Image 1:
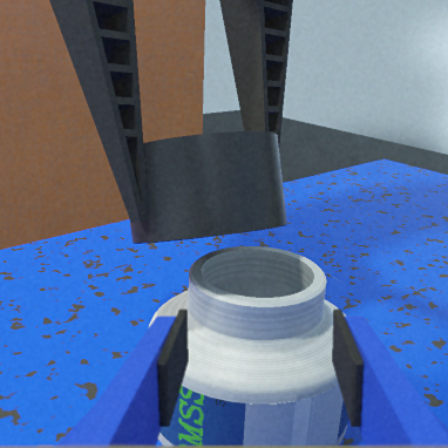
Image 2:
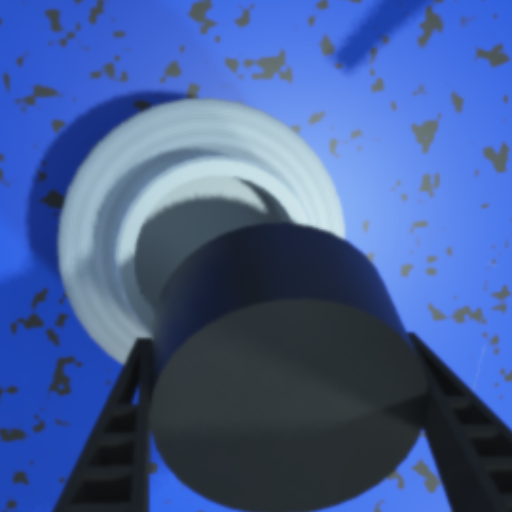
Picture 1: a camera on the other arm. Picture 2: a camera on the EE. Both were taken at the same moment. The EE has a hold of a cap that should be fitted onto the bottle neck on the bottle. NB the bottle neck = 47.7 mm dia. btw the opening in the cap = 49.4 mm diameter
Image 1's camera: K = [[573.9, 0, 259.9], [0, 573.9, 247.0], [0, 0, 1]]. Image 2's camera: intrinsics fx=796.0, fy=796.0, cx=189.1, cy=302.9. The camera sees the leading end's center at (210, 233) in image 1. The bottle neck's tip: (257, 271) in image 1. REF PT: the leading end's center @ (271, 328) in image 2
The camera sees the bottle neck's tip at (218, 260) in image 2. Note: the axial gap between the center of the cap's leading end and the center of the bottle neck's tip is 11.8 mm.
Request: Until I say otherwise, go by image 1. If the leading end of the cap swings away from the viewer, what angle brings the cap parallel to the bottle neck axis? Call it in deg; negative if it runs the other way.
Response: +19.0

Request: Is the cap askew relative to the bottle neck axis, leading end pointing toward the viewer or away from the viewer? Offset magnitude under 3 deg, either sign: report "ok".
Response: Toward

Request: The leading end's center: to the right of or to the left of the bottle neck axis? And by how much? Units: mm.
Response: Left, 16.8 mm

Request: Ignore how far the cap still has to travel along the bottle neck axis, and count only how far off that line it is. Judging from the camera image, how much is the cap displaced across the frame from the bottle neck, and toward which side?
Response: 16.8 mm toward the left

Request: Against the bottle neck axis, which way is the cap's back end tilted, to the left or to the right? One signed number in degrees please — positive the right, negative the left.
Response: -9.6

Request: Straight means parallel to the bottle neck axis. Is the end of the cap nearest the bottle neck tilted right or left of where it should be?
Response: right

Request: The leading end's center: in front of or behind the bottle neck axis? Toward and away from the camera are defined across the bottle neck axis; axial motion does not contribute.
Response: Behind

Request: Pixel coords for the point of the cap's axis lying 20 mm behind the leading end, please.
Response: (203, 175)

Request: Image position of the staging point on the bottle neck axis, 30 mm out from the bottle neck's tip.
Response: (263, 188)

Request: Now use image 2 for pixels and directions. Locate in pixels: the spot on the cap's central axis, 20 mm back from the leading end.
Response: (282, 384)

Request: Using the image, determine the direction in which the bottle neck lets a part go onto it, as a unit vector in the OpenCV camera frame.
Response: [-0.12, -0.20, 0.97]

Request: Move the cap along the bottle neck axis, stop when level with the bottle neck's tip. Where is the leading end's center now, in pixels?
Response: (260, 317)

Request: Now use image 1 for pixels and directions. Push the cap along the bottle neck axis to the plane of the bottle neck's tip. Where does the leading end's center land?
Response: (209, 265)
